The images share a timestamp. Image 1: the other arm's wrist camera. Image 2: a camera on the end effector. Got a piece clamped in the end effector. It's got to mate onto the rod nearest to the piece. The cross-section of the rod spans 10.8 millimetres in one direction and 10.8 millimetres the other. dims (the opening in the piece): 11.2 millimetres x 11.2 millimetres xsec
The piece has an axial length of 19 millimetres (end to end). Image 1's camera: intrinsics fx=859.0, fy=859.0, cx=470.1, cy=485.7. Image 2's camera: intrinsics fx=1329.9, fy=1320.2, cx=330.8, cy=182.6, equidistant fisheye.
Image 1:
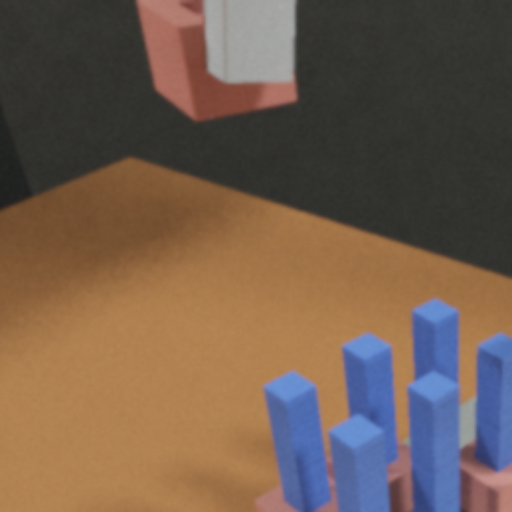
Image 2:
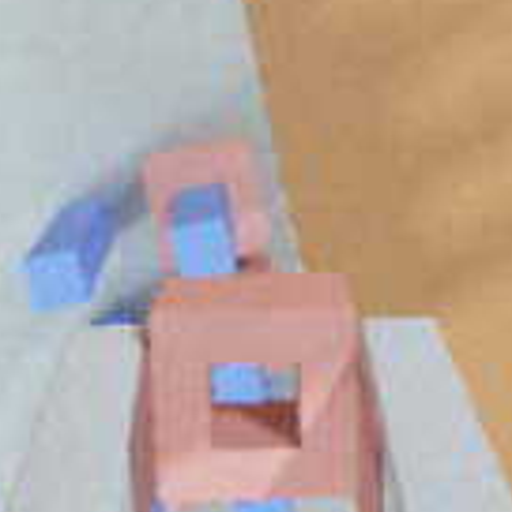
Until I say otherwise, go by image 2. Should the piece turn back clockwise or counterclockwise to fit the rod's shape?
counterclockwise

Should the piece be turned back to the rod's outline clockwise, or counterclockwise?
counterclockwise

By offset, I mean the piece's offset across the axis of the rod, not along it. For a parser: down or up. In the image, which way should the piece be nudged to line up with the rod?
down

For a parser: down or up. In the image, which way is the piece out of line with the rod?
up

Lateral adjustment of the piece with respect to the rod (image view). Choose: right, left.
Left

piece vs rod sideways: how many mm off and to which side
8.7 mm, right

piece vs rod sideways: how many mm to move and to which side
8.7 mm, left
